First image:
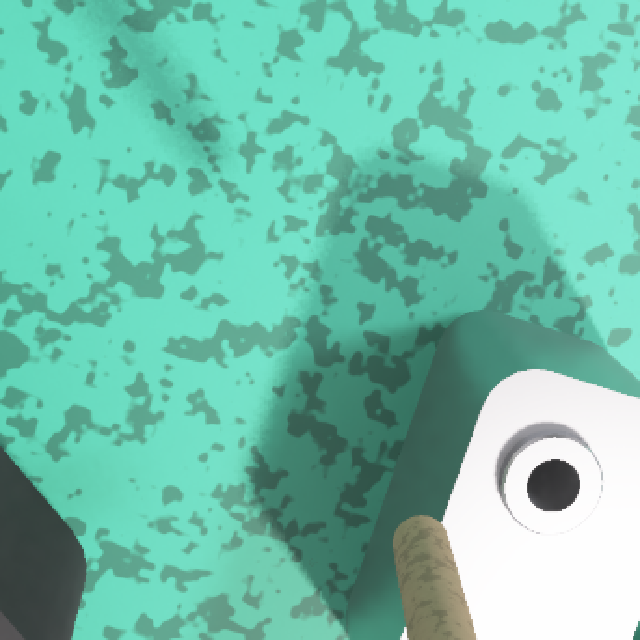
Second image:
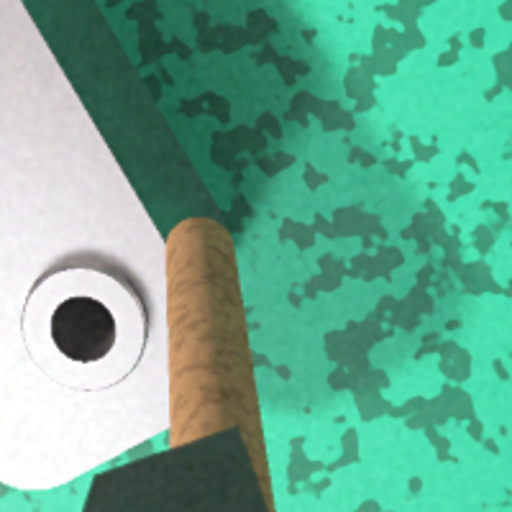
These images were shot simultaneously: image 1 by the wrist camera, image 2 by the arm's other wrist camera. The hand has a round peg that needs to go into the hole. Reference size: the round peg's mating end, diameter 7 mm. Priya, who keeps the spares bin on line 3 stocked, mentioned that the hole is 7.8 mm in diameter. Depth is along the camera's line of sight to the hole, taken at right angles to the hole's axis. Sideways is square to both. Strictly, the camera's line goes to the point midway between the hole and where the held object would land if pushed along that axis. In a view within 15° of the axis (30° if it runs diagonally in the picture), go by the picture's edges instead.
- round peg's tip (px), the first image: (420,543)
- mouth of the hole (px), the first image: (553,485)
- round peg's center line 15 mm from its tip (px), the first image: (432,596)
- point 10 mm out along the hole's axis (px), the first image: (574,515)
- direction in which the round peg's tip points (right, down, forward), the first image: [-0.04, -0.06, 1.00]
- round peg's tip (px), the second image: (199,251)
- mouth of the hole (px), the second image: (83,329)
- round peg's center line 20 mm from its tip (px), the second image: (207,335)
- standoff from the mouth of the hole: 16.7 mm
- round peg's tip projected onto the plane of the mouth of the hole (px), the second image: (207,194)
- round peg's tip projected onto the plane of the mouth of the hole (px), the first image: (401,489)

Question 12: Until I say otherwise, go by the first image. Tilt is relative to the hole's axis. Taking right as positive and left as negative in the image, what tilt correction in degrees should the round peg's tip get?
-2°

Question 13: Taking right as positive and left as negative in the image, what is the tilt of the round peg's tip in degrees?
2°

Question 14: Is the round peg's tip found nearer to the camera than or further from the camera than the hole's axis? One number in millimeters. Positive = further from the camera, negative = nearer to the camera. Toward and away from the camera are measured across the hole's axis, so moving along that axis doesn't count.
-10.4

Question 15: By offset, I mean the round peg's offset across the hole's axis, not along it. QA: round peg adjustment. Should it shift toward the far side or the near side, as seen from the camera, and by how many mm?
Far side, 10.4 mm

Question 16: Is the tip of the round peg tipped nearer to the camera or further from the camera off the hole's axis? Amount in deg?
further, 5 degrees

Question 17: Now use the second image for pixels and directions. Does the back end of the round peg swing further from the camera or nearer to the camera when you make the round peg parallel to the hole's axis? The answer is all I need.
further

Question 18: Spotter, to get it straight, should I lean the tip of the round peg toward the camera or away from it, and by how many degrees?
Toward the camera, 3°
